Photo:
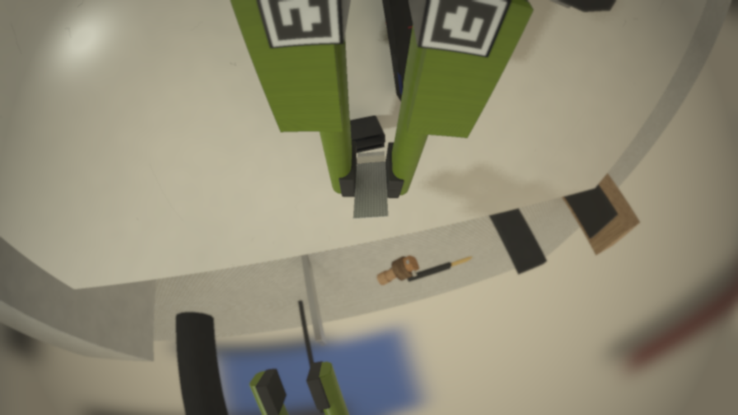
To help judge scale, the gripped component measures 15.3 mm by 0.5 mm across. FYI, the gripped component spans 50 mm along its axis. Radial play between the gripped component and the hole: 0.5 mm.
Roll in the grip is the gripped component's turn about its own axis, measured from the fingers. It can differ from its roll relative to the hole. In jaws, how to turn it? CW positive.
+7.5°
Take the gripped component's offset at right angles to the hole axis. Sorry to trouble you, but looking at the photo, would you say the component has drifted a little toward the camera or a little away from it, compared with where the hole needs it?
toward
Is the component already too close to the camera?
Yes
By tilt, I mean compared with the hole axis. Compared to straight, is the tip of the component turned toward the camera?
No
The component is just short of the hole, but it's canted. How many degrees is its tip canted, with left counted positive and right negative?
-11.3°
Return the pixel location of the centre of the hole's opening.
(368, 147)
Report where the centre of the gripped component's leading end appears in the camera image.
(371, 152)
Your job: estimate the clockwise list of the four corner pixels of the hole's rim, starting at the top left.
(355, 149), (382, 144), (382, 145), (355, 151)
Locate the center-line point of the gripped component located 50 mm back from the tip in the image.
(370, 216)
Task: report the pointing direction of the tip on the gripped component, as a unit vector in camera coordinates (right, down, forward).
[0.01, -0.72, 0.70]
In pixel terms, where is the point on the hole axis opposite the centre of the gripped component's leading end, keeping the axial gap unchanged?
(371, 154)
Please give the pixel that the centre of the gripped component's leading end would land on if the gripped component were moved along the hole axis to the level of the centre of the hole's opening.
(368, 145)
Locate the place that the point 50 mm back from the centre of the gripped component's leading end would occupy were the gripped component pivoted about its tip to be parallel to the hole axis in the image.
(398, 225)
